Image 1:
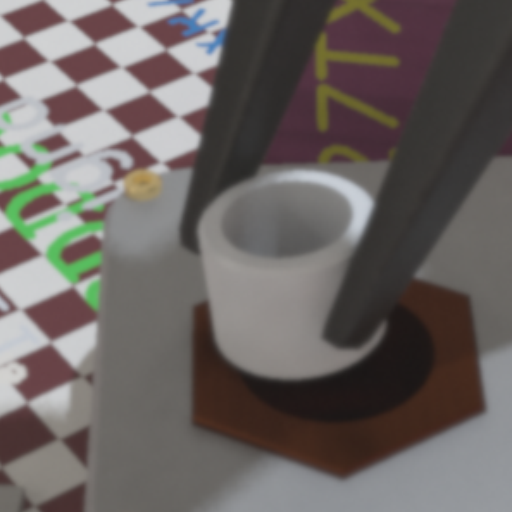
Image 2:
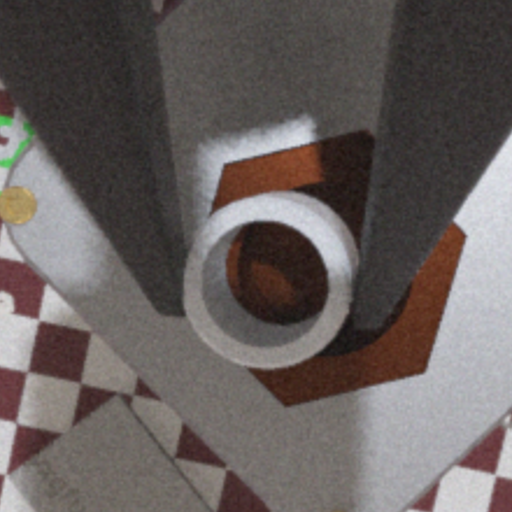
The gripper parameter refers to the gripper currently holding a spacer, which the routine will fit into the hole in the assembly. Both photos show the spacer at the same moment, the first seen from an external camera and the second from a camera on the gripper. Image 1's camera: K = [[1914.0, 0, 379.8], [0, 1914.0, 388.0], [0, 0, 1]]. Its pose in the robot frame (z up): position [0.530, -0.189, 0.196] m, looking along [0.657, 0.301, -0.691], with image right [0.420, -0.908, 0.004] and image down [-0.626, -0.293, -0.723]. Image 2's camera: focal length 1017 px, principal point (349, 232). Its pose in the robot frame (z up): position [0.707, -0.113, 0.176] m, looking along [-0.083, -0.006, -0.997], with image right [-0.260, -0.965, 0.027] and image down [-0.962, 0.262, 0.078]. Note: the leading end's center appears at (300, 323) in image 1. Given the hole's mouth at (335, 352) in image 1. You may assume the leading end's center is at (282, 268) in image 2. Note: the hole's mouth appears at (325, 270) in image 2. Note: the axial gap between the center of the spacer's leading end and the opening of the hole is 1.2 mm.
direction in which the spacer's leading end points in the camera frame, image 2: [0.07, -0.08, 0.99]
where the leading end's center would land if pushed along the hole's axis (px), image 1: (300, 330)
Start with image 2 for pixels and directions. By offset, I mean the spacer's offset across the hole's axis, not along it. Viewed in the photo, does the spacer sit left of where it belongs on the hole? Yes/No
Yes
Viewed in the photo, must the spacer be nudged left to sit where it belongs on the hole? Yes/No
No
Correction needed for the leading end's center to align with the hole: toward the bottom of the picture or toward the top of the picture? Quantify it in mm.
0 mm
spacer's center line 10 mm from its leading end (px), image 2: (272, 277)
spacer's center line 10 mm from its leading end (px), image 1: (292, 260)
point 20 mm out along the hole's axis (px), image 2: (326, 288)
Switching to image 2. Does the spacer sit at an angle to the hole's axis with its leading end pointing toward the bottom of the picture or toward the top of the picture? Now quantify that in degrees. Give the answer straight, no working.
0°
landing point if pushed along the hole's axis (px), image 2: (282, 267)
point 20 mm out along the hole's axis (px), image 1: (333, 229)
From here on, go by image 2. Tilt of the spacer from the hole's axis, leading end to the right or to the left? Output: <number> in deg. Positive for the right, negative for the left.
6
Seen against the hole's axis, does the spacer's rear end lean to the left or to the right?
left
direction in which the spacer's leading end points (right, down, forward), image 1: [0.07, 0.76, 0.65]
